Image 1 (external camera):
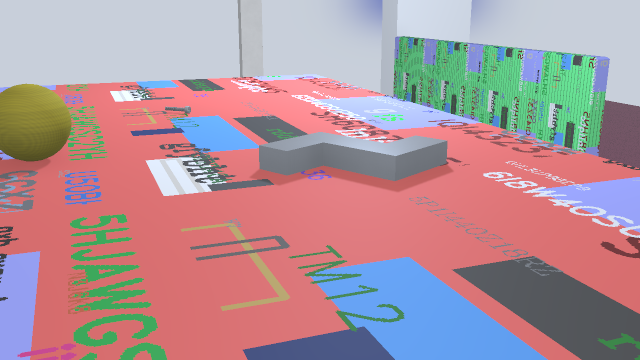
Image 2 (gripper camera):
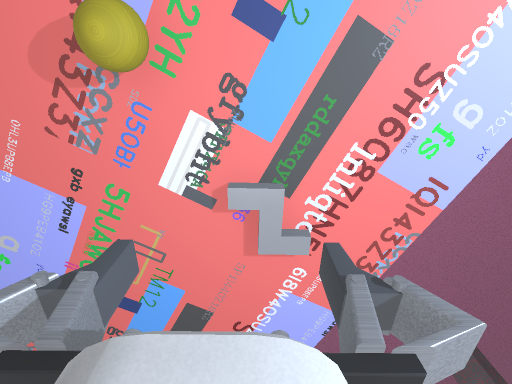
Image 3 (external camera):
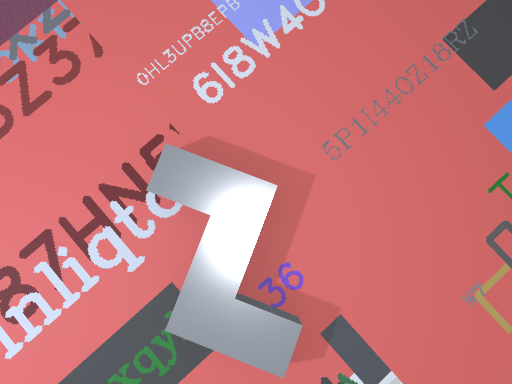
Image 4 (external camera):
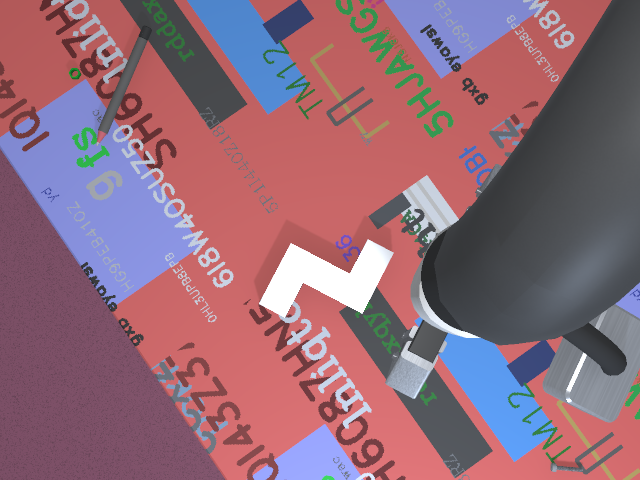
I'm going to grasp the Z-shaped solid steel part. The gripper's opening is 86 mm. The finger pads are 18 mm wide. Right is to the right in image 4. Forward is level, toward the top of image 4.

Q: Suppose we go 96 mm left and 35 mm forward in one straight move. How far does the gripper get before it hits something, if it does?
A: All the way
